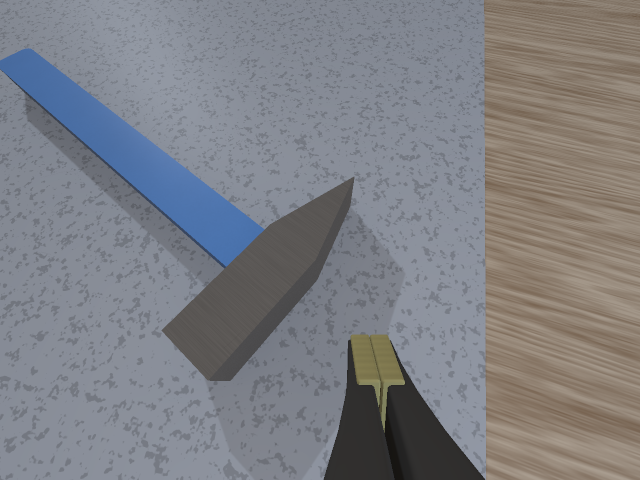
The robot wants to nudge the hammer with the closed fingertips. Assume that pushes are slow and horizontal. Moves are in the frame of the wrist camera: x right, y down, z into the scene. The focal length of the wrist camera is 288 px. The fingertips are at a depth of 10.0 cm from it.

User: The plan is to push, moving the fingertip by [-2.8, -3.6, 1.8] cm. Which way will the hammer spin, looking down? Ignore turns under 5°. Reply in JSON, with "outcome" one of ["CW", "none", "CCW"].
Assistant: {"outcome": "CCW"}

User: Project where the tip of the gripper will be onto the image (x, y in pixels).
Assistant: [292, 252]

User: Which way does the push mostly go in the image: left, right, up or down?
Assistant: up

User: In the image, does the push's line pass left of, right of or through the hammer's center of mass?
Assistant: Right of it
